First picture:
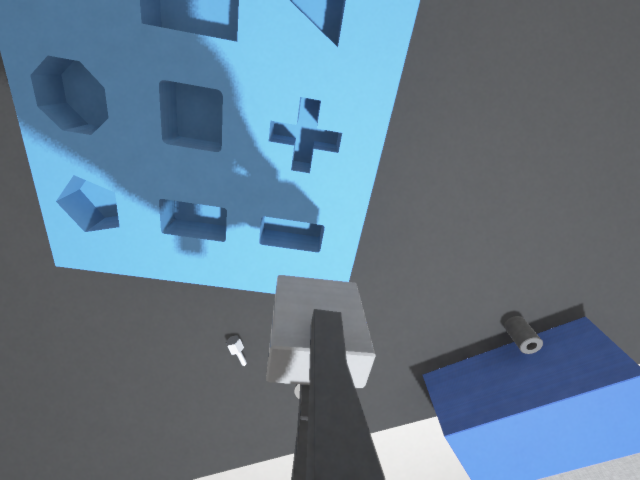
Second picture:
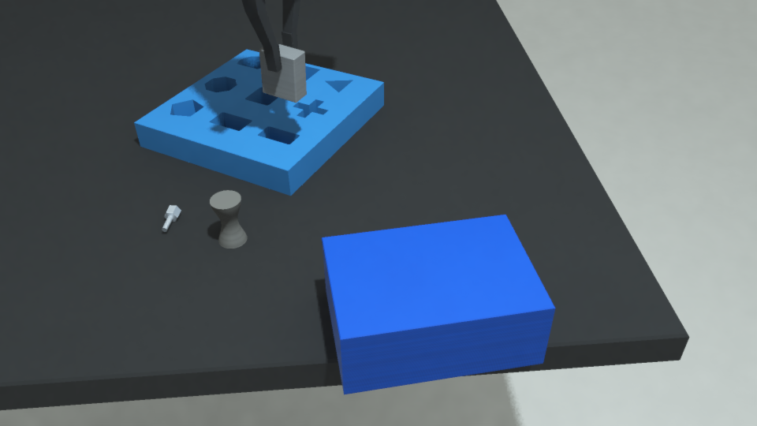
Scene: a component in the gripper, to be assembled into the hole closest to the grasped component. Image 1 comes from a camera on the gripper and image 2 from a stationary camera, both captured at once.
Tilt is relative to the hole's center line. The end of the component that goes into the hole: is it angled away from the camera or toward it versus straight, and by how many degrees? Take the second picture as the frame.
Away from the camera, 2°
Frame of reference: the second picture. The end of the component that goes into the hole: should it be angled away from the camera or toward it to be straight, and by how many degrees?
Toward the camera, 2°
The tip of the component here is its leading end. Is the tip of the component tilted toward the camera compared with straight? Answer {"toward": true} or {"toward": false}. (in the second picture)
{"toward": false}
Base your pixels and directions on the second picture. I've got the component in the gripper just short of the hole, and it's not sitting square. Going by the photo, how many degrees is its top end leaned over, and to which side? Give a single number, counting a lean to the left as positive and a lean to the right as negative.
-2°
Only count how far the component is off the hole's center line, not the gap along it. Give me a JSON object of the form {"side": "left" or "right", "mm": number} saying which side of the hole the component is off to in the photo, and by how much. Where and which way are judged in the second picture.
{"side": "right", "mm": 10.0}
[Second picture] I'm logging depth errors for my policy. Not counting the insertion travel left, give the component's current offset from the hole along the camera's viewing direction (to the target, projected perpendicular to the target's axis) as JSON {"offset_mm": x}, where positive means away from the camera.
{"offset_mm": -11.3}
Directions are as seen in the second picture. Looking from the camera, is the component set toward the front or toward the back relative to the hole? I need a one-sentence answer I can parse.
It is set toward the front.
